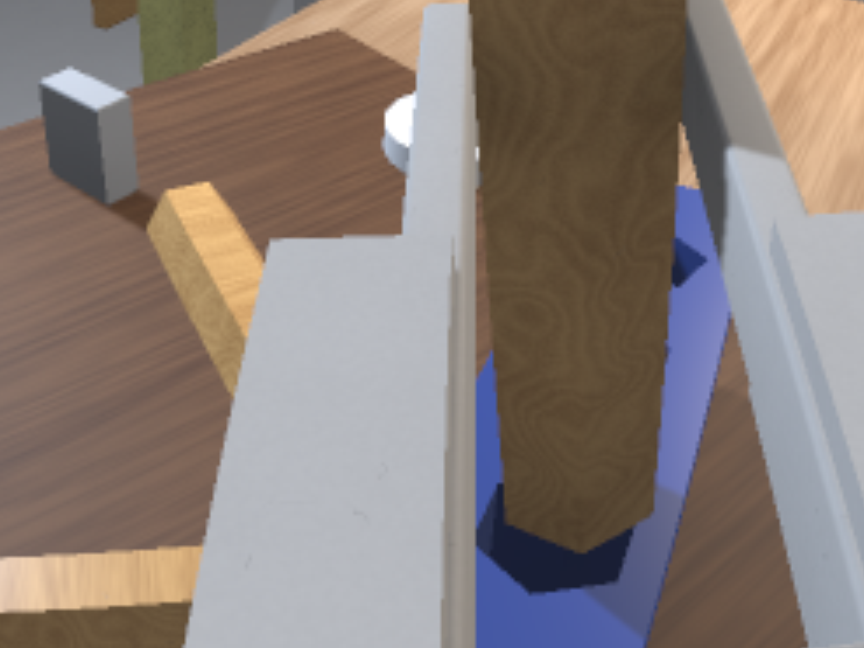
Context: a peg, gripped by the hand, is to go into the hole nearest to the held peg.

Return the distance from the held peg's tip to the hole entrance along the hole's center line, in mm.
2.3 mm
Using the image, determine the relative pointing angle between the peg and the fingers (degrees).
90°
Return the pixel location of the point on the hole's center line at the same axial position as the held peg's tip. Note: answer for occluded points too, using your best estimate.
x=556, y=523
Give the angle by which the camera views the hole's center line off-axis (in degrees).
41°
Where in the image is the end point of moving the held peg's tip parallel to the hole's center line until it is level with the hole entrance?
x=575, y=498
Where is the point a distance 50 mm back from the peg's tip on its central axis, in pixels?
x=576, y=295
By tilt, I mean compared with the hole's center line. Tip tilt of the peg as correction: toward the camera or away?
As correction, the tip should be tilted 7° toward the camera.
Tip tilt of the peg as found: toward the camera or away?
As found, the tip is tilted 7° away from the camera.
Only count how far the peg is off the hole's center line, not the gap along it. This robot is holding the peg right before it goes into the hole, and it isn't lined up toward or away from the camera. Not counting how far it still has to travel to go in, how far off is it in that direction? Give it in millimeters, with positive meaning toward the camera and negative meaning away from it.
-9.2 mm
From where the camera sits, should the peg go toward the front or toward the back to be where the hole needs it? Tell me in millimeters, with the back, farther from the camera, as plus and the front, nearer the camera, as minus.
-9.2 mm
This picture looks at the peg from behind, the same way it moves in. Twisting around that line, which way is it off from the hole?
Counterclockwise.
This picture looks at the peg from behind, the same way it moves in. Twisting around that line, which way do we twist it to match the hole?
Clockwise.
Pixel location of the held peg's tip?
x=576, y=490
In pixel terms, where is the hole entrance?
x=555, y=531
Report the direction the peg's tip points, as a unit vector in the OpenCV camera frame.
[0.03, 0.84, 0.54]
